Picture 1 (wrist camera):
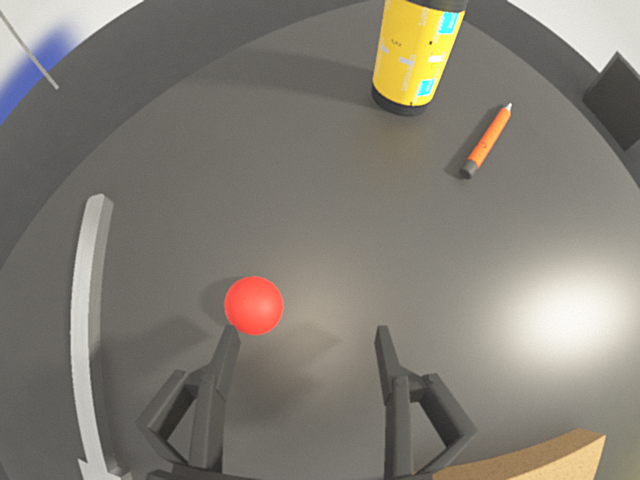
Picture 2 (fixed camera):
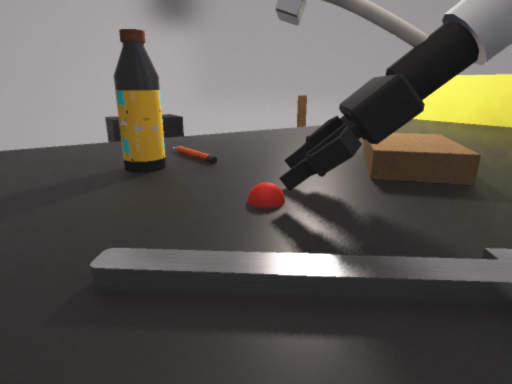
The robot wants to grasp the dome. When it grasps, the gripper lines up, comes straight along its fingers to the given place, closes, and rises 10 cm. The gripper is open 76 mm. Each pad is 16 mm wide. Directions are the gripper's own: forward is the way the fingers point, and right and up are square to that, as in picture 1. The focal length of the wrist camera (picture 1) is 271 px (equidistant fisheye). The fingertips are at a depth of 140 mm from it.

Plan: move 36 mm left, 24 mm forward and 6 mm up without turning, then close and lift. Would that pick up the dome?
Yes.

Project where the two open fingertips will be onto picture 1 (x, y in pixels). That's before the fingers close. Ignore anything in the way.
(192, 294) and (309, 298)

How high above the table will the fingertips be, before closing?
9 mm

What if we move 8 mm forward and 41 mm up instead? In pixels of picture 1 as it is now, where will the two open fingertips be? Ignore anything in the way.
(224, 268) and (383, 267)

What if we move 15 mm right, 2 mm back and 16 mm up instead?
(258, 318) and (409, 315)

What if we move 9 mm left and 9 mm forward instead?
(227, 321) and (358, 323)

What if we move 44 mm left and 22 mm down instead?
(183, 349) and (297, 358)
